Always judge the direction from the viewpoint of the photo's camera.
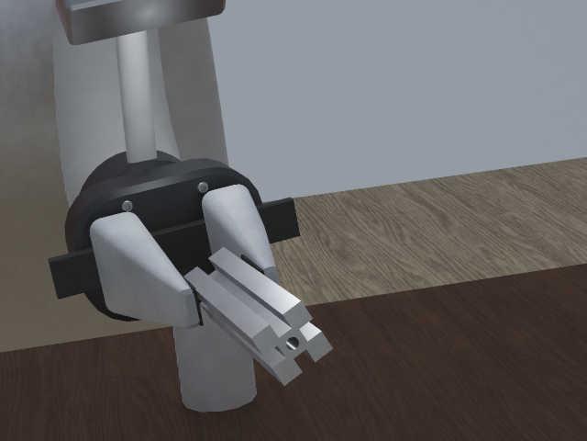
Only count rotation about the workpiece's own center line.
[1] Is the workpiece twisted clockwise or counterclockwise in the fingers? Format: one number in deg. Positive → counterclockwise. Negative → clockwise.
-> 22
